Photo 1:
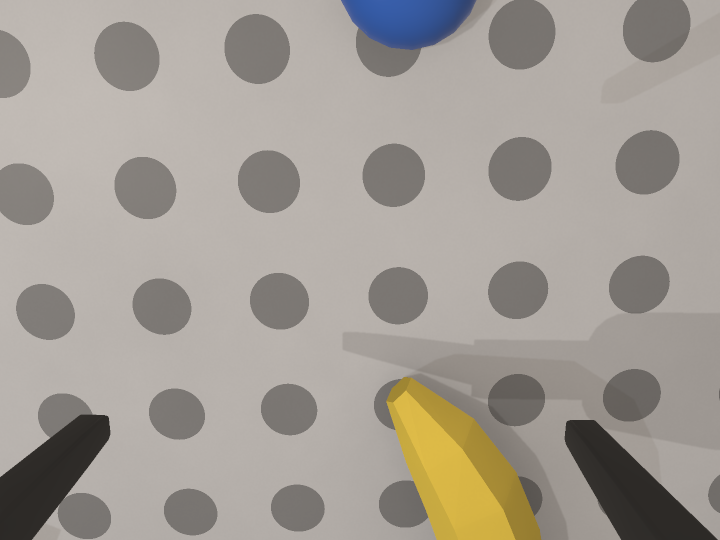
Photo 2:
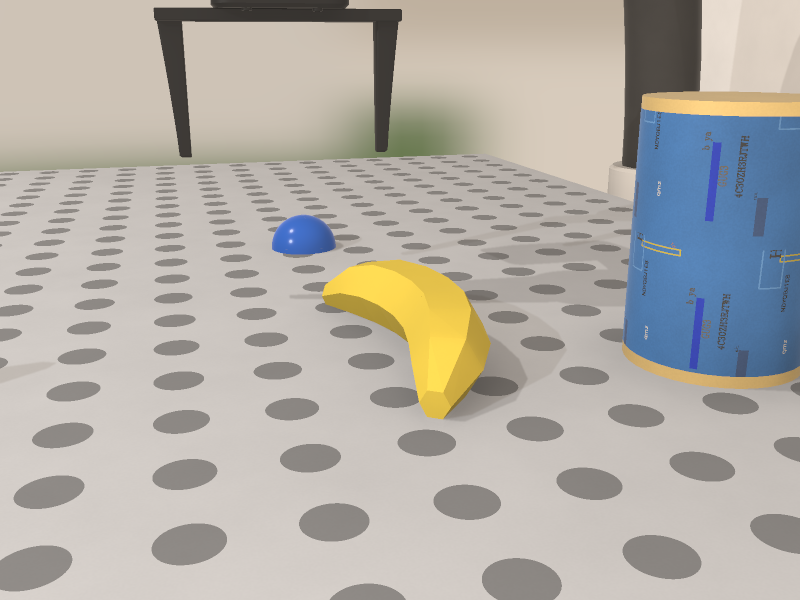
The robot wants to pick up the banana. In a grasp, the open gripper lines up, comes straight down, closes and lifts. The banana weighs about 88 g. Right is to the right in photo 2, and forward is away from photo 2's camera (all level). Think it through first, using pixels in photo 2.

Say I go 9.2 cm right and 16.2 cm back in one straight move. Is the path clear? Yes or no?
Path of the gripper's tip: (285, 154) to (495, 212)
Height above the table: 7.5 cm to 7.5 cm
Nothing is in the way.
Answer: Yes
